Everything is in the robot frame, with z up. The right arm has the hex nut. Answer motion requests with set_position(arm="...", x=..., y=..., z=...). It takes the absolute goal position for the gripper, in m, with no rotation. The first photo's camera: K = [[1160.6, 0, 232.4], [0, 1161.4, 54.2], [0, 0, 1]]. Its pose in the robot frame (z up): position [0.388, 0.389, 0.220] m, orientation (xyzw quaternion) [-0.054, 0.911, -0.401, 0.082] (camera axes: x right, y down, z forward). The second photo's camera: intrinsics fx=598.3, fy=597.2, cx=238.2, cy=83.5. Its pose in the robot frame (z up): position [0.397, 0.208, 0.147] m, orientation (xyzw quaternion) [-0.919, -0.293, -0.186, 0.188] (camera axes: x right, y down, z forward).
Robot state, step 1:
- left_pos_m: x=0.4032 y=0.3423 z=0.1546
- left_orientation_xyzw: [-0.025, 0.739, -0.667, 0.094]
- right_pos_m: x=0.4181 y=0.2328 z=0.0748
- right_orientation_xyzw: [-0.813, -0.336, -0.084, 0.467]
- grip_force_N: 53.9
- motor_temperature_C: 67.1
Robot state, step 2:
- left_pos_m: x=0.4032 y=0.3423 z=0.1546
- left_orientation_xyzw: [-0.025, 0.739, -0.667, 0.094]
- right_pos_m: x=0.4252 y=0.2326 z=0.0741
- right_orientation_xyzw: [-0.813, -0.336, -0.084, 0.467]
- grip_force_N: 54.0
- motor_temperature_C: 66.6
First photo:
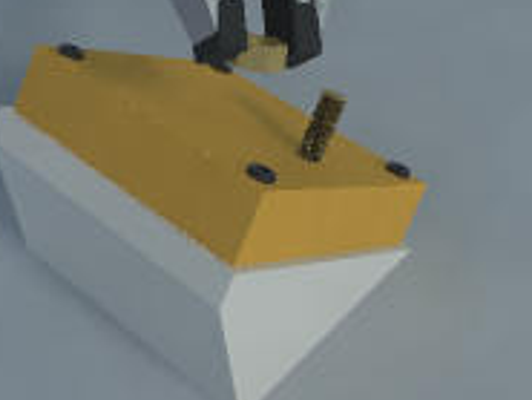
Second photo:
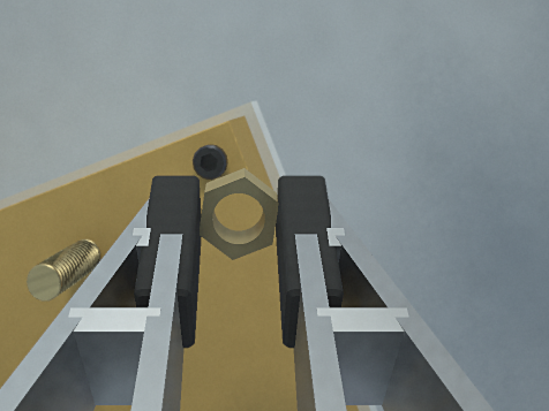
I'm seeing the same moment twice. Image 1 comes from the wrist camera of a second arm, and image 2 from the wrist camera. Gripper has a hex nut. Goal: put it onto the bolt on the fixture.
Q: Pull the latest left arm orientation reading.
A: [-0.025, 0.739, -0.667, 0.094]

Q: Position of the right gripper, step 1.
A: x=0.4181 y=0.2328 z=0.0748
